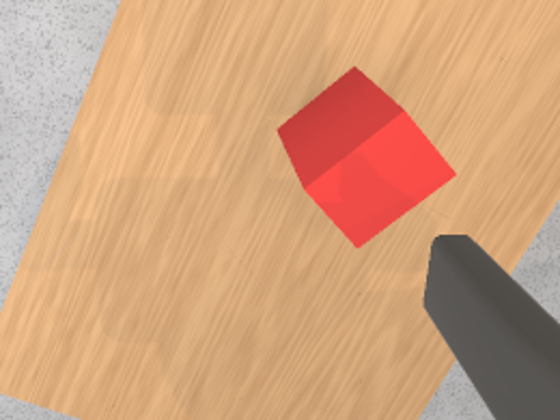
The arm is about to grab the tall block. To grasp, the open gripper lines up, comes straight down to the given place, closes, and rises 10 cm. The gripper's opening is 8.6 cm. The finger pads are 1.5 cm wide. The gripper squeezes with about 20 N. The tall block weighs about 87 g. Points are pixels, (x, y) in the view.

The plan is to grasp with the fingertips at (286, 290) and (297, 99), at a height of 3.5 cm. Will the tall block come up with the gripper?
No
